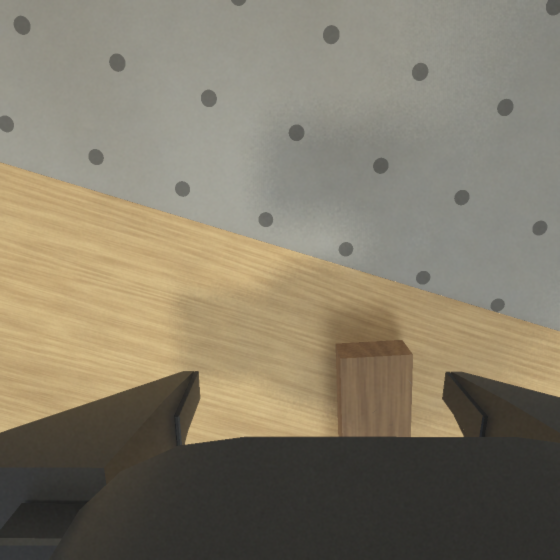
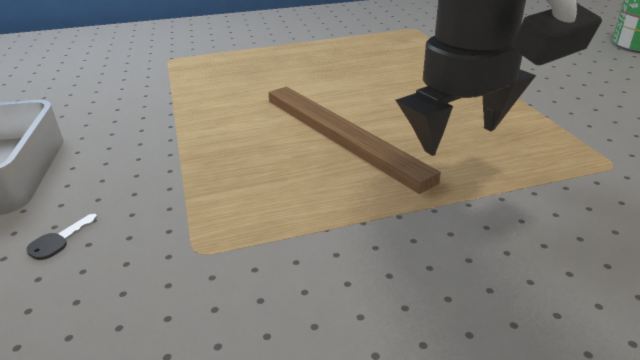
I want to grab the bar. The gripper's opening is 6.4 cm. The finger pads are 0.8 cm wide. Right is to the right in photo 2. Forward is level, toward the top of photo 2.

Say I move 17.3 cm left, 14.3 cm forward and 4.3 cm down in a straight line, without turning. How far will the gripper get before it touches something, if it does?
About 18.5 cm
